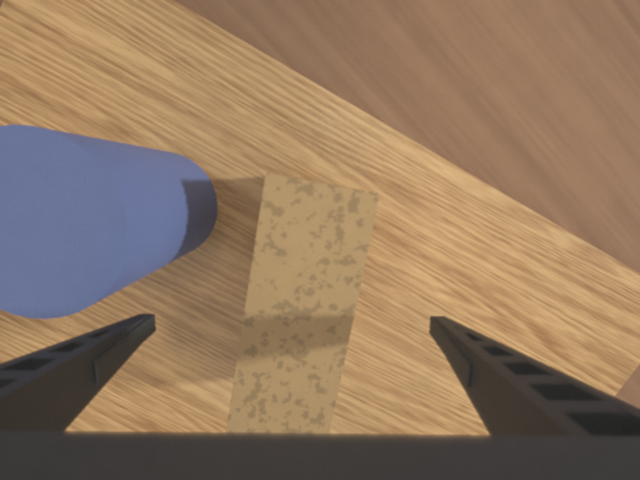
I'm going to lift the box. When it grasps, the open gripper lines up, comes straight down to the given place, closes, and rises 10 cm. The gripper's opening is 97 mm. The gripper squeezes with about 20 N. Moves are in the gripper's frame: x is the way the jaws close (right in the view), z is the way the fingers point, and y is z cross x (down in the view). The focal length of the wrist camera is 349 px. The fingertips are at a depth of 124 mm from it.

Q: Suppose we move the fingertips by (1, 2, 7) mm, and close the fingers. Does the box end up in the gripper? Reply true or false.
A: true

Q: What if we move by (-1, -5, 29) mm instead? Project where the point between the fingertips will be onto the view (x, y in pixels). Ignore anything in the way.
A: (295, 285)

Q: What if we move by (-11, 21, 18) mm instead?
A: (270, 353)
